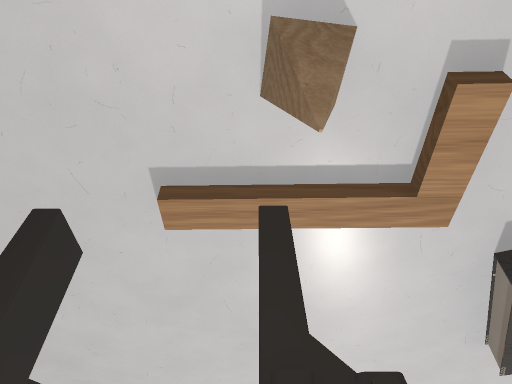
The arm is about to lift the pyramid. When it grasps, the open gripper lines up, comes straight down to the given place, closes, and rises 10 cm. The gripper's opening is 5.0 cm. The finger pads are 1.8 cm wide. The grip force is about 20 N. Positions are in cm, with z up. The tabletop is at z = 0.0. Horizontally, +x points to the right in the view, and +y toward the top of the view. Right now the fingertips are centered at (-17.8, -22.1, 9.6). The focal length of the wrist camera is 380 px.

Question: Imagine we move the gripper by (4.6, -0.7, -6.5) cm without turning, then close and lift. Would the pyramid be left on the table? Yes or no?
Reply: No

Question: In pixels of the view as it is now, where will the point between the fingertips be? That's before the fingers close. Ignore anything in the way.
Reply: (310, 123)
